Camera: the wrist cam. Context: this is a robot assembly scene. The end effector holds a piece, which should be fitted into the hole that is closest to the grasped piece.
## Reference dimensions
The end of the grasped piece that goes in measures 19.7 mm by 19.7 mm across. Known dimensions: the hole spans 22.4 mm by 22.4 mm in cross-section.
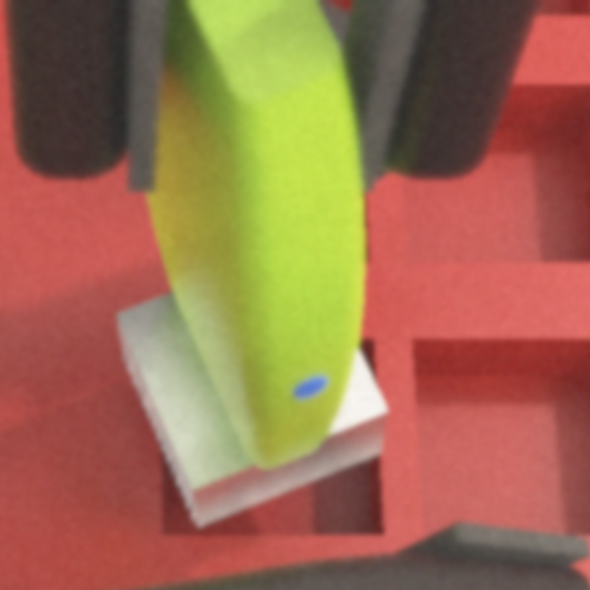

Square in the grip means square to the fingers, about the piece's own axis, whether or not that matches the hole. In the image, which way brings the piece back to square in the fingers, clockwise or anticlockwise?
clockwise

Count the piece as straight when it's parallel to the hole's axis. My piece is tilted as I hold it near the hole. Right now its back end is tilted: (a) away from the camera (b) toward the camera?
b

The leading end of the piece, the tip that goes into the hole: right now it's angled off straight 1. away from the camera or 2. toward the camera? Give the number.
1

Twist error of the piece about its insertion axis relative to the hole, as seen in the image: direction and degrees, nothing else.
counterclockwise 21.2°

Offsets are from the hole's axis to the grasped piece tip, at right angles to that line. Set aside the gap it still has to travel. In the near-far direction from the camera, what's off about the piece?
It's too far from the camera.

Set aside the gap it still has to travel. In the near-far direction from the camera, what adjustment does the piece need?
Move it nearer the camera.

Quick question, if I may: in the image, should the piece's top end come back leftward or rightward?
It should come back 4.8° rightward.

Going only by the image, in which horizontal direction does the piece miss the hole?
Leftward
